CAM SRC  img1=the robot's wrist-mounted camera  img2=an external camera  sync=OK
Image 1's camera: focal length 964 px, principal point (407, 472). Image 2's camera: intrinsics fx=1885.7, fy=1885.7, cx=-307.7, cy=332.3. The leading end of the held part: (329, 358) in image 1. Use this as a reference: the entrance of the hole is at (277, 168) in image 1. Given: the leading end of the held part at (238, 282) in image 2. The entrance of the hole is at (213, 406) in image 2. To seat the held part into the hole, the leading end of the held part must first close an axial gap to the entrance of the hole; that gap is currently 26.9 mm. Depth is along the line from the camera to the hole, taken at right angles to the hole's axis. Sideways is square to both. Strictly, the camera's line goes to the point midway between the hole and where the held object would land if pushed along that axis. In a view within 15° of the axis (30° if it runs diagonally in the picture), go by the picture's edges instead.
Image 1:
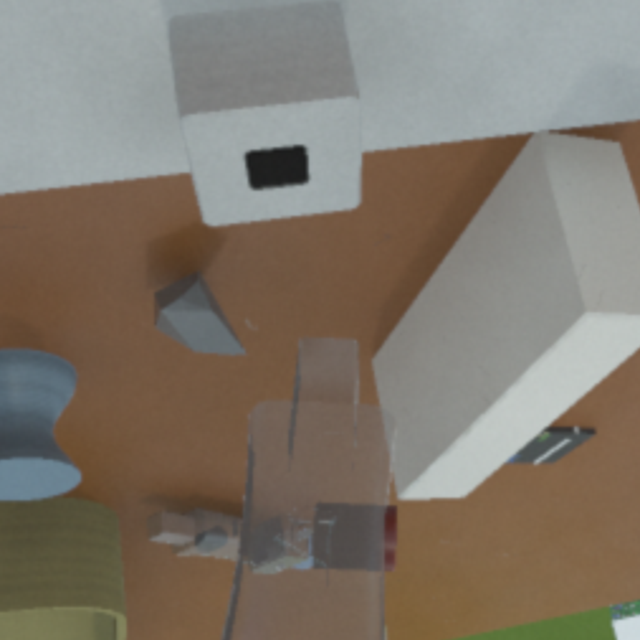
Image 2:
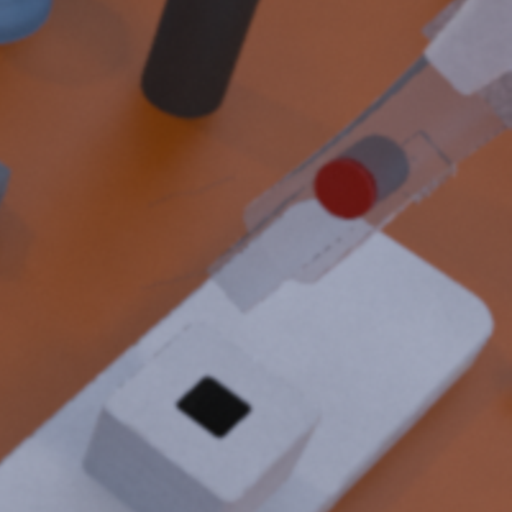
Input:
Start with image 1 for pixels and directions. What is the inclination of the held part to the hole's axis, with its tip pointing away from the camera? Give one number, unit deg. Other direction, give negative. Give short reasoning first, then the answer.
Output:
If it were straight, the held part would be seen about 63° from end-on
It's seen about 45° from end-on
Its rear end leans 63 - 45 = 18° nearer to the camera, so its tip points further from the camera
Final answer: +18
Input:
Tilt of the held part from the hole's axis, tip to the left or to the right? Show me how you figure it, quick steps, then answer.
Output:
Tip at (329, 358)
30 mm back along its center line: (312, 564)
If it were straight, that would be at (370, 594)
The difference has a component of 51.2 px to the left
At about 9.26 px/mm, that's 51.2 / 9.26 = 5.5 mm
Its rear end leans asin(5.5 / 30) = 11° that way, so its tip points to the right
Final answer: right
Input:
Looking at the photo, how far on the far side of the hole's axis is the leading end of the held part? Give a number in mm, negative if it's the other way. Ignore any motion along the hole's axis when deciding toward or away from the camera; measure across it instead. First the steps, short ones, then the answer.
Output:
Image 1: tip at (329, 358), hole at (277, 168)
Image 2: tip at (238, 282), hole at (213, 406)
Let g be the gap along the axis, d the offset away from image 1's camera, and s the offset to the right in image 1
s ≈ 2.5 mm
In image 1 it looks 22.8 mm out along the axis: 0.79 g + 0.62 d - 0.01 s = 22.8
In image 2 it looks -3.4 mm across the axis (right is positive): -0.96 d - 0.27 s = -3.4
Solving: g = 26.7 mm, d = 2.8 mm
Final answer: +2.8
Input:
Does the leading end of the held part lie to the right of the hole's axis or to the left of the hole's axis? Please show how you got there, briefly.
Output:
Tip at (329, 358), hole at (277, 168)
Gap along the axis ≈ 26.9 mm
Pushed straight in, it lands at (298, 179)
Its miss has a component of 19.1 px to the right
Scale that way ≈ 7.64 px/mm
Offset = 19.1 / 7.64 = 2.5 mm
Final answer: right
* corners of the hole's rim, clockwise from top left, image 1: (245, 152), (305, 145), (307, 183), (251, 190)
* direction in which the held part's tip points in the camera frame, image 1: [0.01, -0.78, 0.62]
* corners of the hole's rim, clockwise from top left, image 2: (174, 405), (208, 374), (252, 408), (219, 439)
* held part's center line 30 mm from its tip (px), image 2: (402, 145)
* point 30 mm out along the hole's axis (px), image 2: (275, 267)
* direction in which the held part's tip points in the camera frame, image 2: [-0.38, 0.49, 0.78]
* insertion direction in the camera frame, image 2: [-0.03, 0.60, 0.80]
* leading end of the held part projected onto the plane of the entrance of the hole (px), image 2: (186, 405)
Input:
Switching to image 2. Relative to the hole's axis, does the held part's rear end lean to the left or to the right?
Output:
right
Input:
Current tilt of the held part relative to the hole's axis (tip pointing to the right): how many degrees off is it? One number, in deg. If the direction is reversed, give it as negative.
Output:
-20
